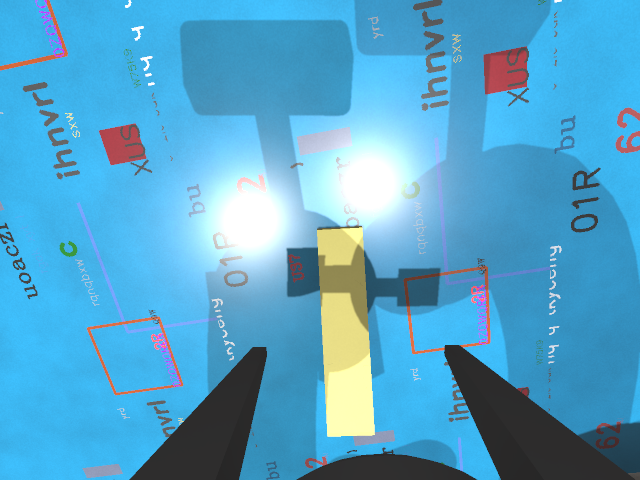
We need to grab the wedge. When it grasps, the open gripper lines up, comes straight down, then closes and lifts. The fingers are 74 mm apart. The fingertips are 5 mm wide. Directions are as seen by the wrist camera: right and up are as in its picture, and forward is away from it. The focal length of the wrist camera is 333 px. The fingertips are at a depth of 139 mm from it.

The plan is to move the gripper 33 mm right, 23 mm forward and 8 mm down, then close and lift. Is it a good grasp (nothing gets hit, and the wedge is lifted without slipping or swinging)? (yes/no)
no
